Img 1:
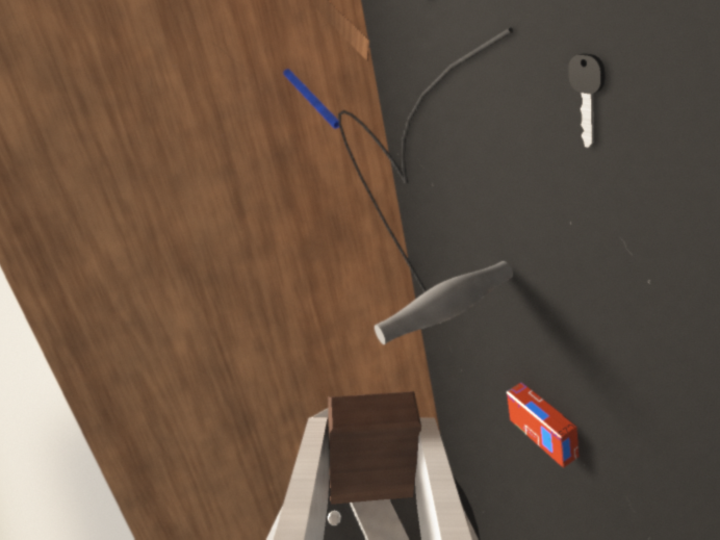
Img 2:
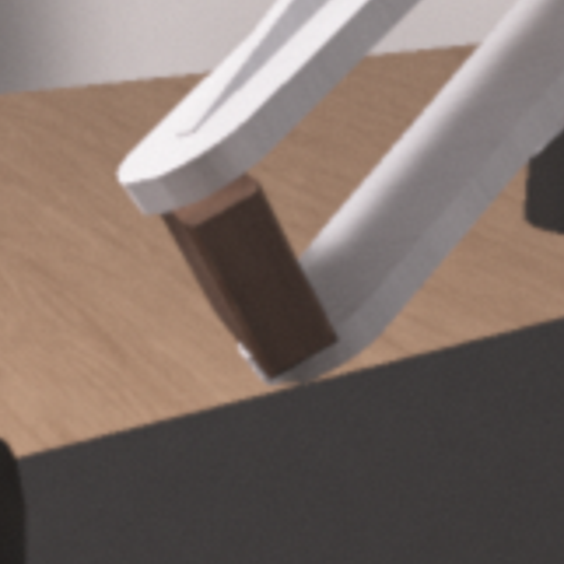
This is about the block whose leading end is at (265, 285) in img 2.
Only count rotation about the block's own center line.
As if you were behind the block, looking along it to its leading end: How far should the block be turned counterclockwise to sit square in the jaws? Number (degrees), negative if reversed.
-6
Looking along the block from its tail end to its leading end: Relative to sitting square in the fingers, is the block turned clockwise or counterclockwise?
counterclockwise
